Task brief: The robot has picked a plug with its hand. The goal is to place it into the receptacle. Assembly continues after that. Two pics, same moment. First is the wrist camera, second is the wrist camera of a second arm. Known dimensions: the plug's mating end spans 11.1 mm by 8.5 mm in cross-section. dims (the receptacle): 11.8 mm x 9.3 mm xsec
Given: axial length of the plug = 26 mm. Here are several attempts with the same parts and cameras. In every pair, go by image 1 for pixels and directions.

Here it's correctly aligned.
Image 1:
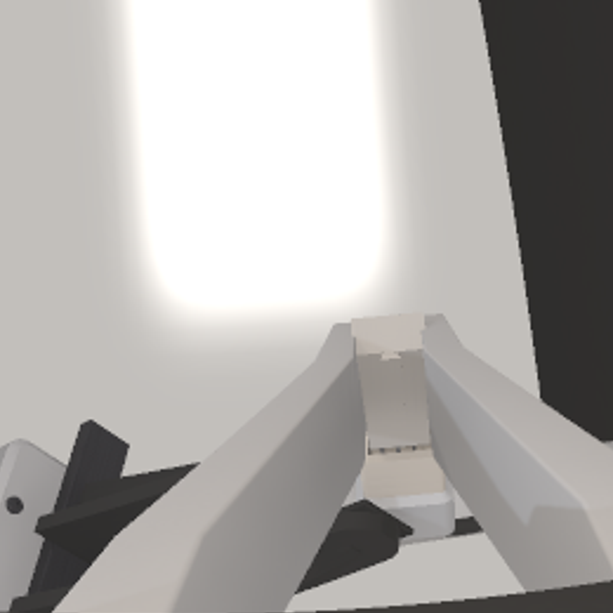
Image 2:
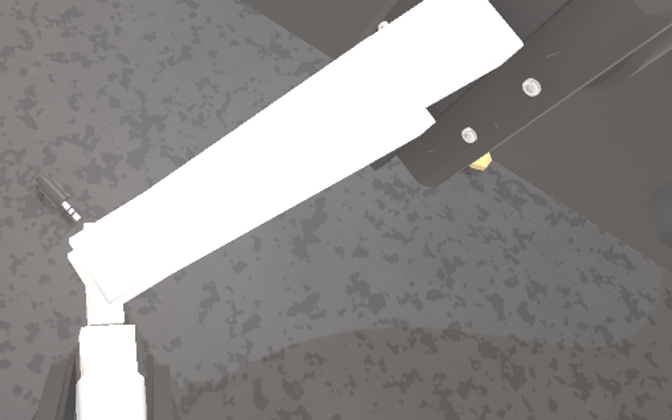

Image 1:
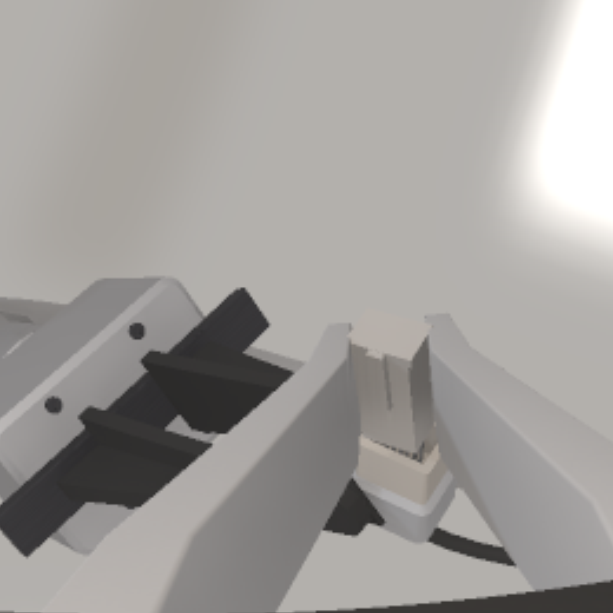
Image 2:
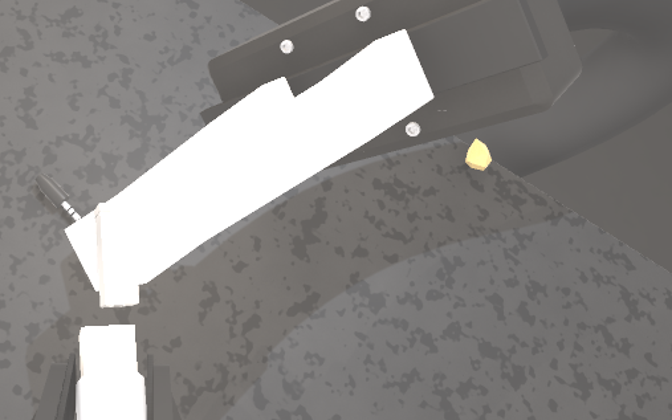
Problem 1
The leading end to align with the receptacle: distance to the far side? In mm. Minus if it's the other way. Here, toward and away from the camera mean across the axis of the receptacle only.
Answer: 3.5
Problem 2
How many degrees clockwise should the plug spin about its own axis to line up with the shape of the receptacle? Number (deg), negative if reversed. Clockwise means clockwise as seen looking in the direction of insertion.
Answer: 3

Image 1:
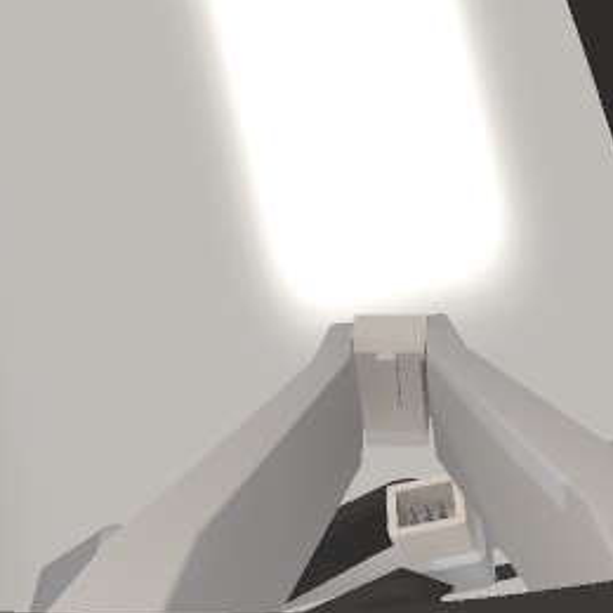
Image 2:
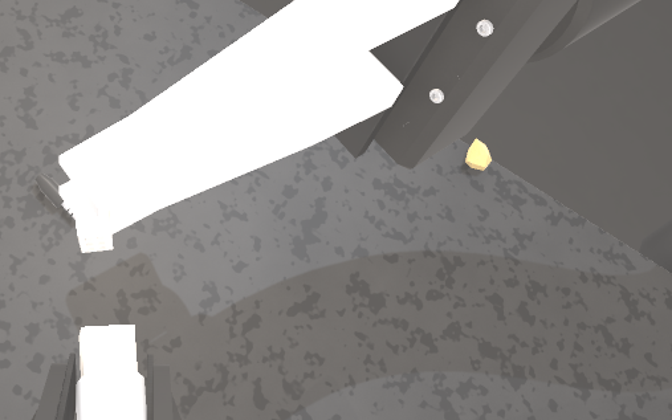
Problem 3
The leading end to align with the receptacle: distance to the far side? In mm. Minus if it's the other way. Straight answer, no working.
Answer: -1.1
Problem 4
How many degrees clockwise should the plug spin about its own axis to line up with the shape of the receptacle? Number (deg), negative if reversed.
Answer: -8

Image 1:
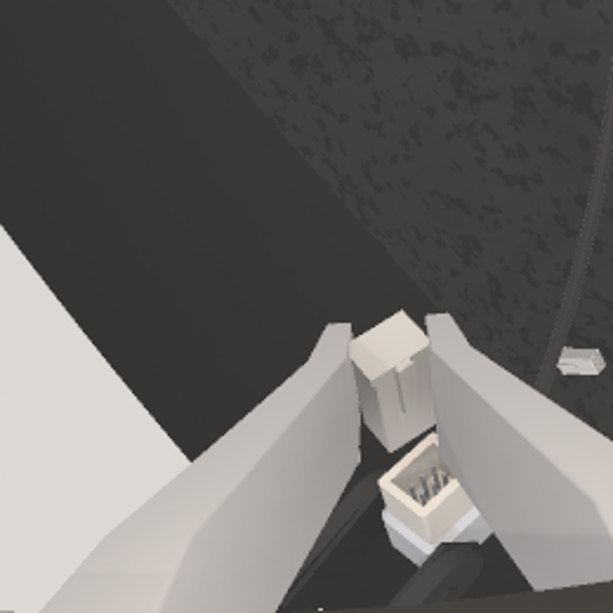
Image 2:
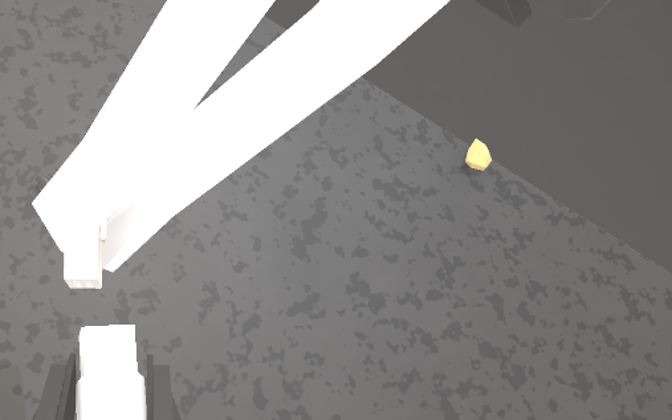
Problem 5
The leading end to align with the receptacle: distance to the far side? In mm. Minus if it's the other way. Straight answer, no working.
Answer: -4.7
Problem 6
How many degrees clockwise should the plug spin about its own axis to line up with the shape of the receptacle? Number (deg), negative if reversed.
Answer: -10

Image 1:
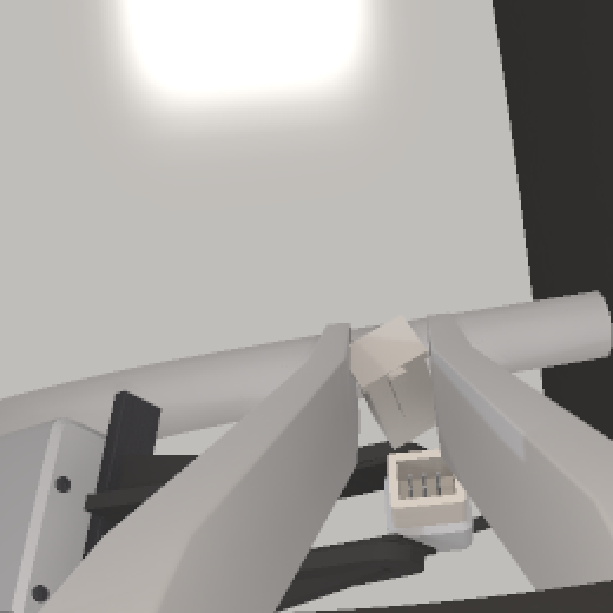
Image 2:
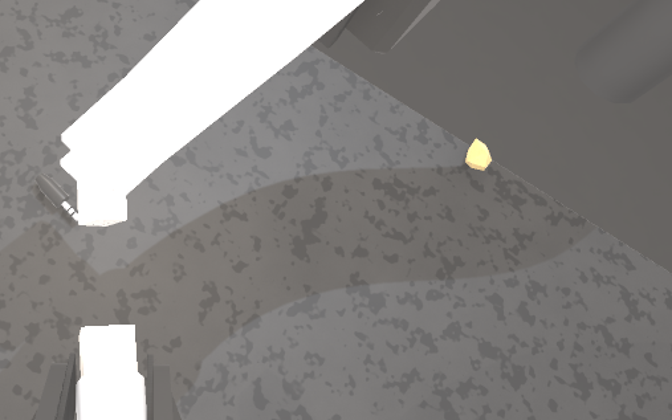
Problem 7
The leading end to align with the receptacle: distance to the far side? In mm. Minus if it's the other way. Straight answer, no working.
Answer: 0.6
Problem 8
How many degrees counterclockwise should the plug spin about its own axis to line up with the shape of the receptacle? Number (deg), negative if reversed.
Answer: -24

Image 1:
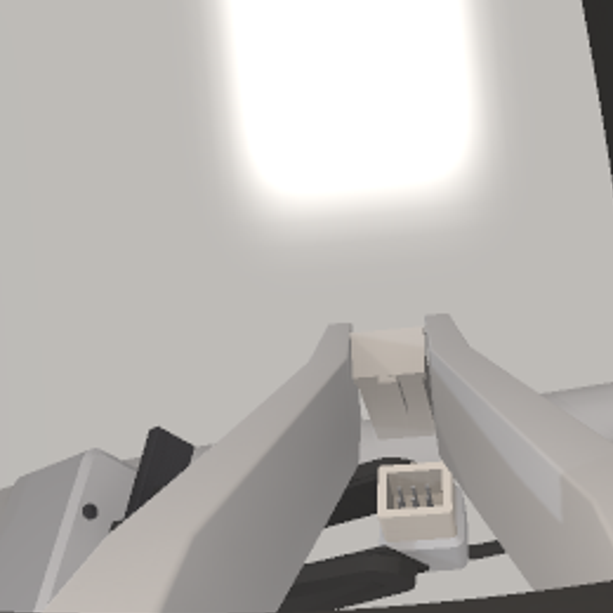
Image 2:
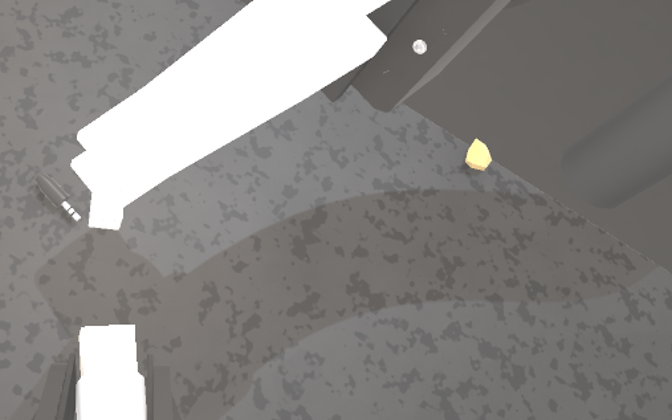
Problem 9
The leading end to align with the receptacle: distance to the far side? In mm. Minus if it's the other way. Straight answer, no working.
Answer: 2.0
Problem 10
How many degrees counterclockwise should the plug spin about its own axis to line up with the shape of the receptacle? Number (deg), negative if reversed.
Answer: 0
